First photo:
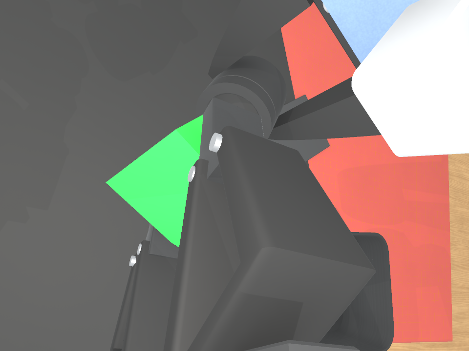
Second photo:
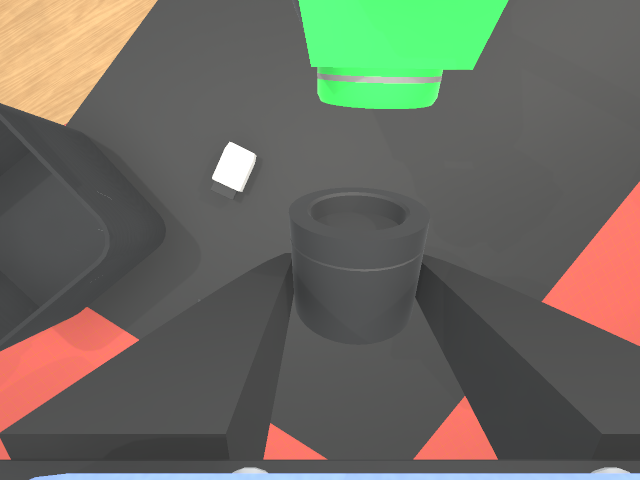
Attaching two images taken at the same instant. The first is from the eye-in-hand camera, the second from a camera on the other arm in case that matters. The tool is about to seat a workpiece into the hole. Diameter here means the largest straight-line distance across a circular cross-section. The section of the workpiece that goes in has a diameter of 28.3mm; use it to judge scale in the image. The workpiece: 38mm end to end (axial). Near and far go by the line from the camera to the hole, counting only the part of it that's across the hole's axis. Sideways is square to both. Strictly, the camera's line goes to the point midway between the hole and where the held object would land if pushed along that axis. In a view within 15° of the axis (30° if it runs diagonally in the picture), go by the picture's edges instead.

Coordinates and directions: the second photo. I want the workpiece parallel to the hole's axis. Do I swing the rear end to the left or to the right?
left

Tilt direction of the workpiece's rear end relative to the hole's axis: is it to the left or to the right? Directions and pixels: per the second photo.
right

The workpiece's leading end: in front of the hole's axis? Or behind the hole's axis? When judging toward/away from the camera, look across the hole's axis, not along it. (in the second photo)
in front

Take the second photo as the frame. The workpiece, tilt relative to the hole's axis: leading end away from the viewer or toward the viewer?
away

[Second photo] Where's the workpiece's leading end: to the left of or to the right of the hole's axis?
right

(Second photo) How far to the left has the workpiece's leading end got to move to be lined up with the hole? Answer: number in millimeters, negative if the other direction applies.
2.8
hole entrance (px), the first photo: [232, 120]
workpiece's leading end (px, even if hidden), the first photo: [213, 146]
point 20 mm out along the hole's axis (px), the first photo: [218, 141]
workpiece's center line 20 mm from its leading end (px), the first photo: [196, 172]
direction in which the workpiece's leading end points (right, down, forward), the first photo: [0.28, -0.59, 0.76]
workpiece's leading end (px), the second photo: [375, 100]
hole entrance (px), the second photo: [357, 208]
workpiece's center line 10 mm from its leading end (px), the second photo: [380, 51]
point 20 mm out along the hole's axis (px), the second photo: [361, 139]
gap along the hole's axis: 29.7 mm
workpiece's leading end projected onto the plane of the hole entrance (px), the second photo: [366, 213]
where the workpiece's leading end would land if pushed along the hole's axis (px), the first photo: [234, 113]
